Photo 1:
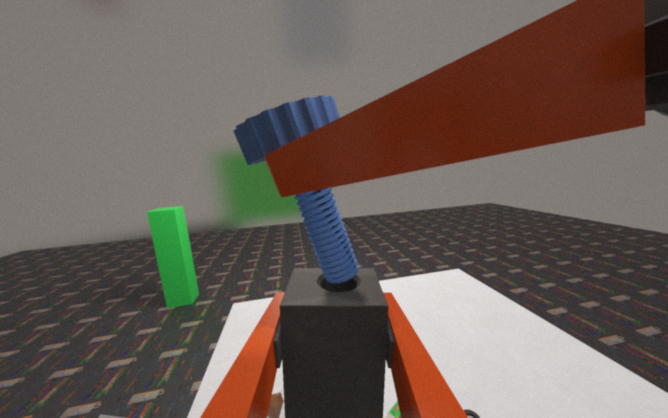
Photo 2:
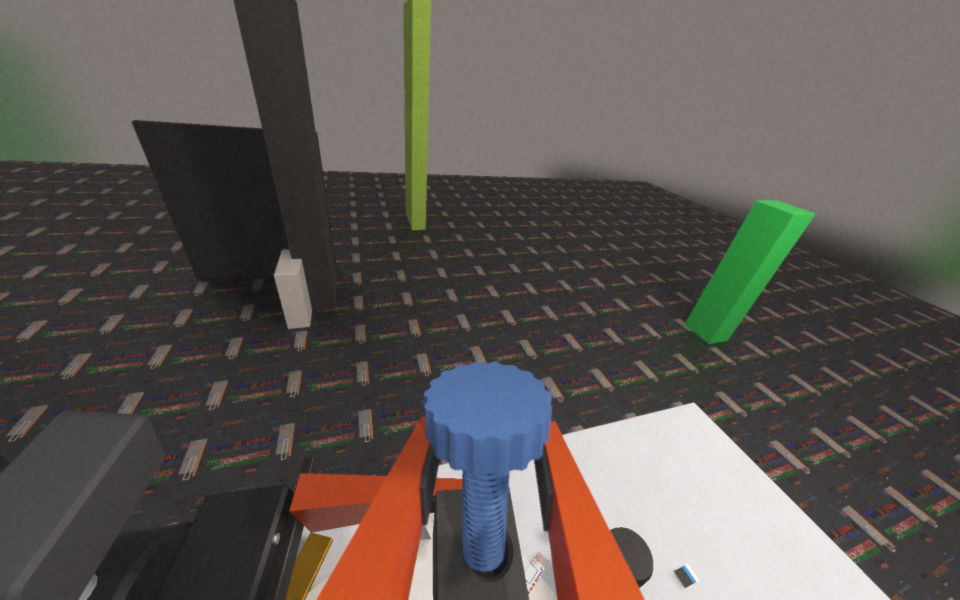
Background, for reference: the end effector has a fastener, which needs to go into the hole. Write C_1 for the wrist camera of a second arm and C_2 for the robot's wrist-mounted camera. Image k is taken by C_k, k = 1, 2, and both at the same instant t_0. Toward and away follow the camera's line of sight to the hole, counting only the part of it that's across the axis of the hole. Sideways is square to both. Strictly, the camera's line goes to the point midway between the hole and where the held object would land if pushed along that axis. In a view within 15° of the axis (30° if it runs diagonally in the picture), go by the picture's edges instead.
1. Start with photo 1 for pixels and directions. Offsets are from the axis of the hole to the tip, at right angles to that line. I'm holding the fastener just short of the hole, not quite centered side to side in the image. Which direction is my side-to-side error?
Rightward.
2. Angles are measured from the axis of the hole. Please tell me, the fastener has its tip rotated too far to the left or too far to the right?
Too far to the right.
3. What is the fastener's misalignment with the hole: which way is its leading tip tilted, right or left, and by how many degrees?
Right, 19 degrees
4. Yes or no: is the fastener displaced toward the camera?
Yes
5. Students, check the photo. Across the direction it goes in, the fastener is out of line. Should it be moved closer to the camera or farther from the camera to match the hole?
Farther
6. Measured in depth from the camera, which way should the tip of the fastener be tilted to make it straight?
Toward the camera
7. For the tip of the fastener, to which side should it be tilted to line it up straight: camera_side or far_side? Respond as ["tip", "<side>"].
["tip", "camera_side"]
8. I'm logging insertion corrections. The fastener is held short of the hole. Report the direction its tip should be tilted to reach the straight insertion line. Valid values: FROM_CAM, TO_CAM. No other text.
TO_CAM
